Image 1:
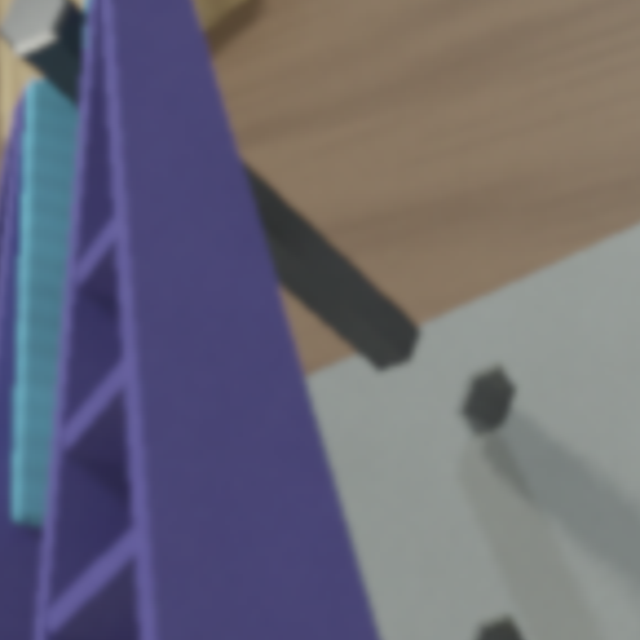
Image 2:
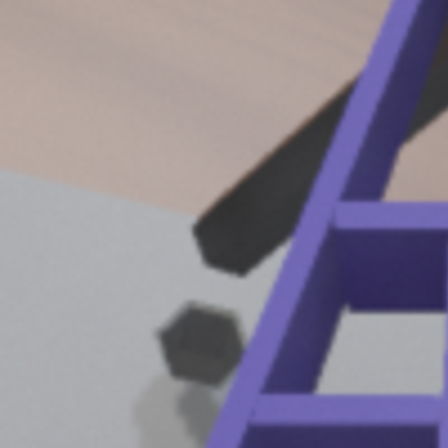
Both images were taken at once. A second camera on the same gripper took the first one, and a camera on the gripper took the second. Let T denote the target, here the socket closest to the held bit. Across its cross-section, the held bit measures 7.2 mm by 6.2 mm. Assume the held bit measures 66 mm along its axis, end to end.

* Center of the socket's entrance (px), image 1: [486, 400]
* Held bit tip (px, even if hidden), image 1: [393, 342]
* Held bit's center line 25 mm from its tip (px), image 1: [279, 239]
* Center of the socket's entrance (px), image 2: [203, 344]
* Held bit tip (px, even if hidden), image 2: [226, 241]
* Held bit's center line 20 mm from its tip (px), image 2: [341, 143]
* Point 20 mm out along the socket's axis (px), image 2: [237, 233]
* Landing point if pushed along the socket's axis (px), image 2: [204, 316]
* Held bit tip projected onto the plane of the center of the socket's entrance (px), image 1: [480, 379]

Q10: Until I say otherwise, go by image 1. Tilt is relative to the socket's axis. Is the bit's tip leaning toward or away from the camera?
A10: It's leaning away from the camera.

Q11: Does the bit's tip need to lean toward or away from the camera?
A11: It needs to lean toward the camera.

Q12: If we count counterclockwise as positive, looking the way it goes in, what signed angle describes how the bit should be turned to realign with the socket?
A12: -6.3°

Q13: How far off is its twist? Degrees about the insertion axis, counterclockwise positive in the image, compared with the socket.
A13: +6.3

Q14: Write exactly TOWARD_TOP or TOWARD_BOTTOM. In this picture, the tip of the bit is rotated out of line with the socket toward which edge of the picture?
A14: TOWARD_BOTTOM

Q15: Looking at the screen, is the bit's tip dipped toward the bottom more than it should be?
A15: Yes

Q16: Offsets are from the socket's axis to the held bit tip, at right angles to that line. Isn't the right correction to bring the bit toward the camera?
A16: Yes
